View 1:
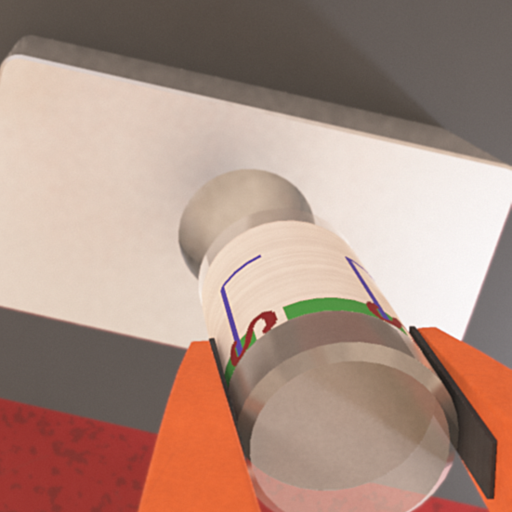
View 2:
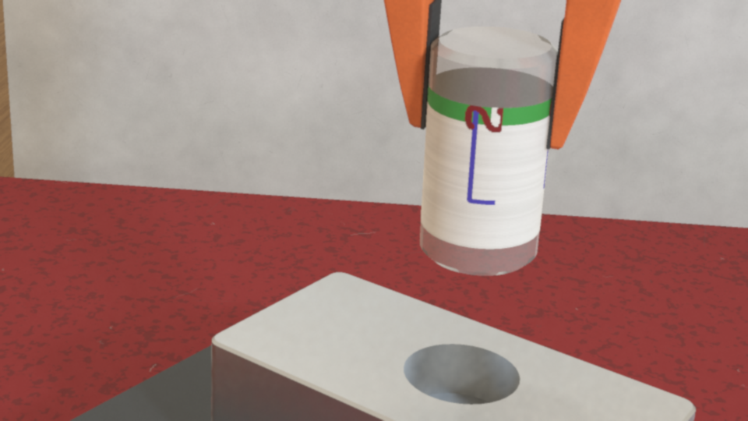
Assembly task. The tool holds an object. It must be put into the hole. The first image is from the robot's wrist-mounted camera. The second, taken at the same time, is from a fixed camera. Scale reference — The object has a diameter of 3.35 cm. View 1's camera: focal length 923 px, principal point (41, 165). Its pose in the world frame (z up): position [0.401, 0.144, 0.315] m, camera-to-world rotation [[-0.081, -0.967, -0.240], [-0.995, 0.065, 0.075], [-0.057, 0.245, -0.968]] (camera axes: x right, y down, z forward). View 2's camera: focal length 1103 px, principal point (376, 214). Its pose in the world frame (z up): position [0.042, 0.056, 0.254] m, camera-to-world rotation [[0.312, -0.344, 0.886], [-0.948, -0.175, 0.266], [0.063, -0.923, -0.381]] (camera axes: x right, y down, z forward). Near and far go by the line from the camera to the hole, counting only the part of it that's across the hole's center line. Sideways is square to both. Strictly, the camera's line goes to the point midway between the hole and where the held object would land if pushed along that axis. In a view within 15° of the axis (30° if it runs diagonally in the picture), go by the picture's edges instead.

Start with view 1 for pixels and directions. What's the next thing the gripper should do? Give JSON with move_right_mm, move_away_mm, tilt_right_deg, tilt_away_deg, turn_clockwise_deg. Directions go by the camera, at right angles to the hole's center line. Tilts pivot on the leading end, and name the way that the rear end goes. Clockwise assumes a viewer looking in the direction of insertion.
{"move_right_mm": -1.5, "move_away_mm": 2.5, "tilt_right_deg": 2, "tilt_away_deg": -3, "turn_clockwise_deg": 0}

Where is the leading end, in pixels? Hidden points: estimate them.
(276, 278)

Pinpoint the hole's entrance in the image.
(246, 234)

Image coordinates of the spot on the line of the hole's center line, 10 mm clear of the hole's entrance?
(253, 247)

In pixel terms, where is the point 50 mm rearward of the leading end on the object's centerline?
(330, 406)

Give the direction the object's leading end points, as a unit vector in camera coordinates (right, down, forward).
[0.06, -0.30, 0.95]

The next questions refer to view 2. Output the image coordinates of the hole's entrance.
(461, 372)

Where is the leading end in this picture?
(477, 251)

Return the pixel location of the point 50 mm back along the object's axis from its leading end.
(491, 83)

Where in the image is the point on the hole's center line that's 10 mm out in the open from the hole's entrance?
(464, 343)

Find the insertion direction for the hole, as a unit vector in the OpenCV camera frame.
[-0.06, 0.92, 0.38]

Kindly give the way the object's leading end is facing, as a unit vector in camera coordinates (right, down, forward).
[-0.04, 0.90, 0.43]

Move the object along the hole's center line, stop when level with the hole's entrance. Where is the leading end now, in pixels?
(465, 368)

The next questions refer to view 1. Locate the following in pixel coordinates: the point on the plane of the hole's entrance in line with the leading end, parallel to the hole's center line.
(247, 223)
